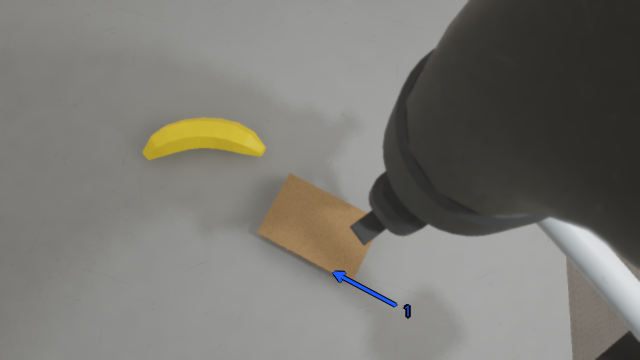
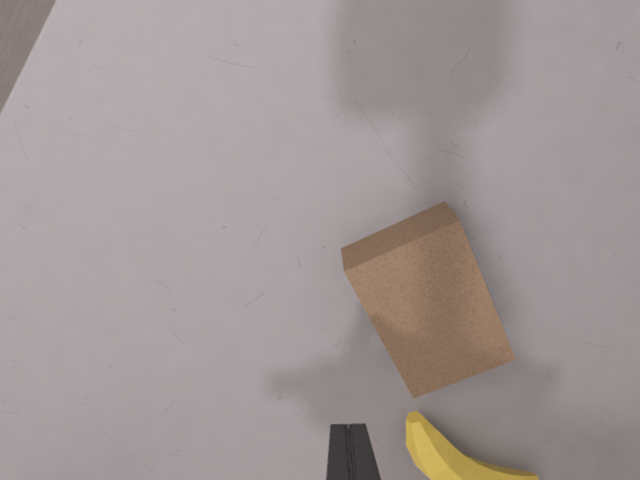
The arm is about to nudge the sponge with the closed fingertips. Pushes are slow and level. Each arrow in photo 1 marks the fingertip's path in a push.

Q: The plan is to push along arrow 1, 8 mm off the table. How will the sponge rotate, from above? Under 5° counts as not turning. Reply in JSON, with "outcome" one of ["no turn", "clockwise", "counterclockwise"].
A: {"outcome": "clockwise"}

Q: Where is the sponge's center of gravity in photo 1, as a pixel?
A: (319, 228)
